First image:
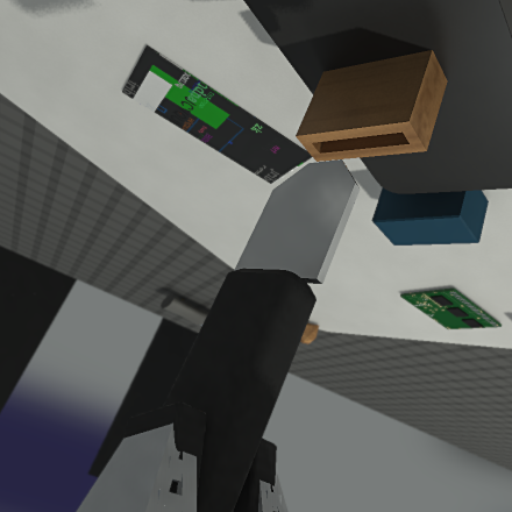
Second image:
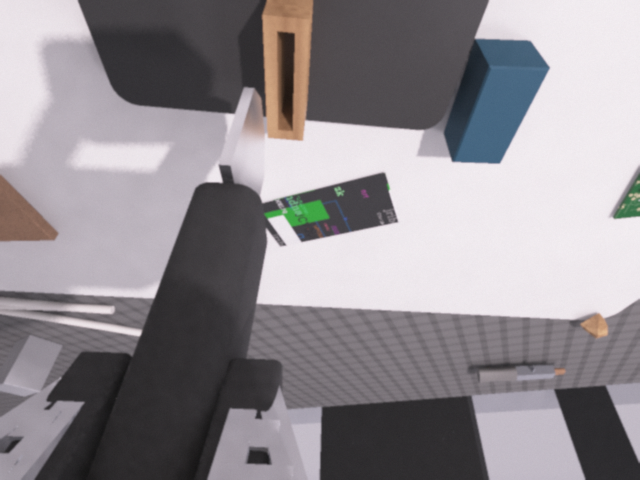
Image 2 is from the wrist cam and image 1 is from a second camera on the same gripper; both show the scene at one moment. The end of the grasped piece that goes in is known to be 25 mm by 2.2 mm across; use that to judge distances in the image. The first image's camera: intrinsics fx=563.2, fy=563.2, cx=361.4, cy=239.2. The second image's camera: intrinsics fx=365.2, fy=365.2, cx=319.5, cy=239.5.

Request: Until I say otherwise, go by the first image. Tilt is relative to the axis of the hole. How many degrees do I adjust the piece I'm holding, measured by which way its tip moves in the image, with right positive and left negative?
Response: -2°
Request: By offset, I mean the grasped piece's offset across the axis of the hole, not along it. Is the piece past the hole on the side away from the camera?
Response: No
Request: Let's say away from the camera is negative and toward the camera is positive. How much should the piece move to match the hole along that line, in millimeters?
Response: -2.0 mm
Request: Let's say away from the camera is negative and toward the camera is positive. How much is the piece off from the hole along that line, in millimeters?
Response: +2.0 mm
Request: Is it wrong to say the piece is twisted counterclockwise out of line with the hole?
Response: No
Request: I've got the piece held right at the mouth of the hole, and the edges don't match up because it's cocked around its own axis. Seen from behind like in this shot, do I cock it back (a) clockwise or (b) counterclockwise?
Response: a
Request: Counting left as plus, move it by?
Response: -5.7 mm
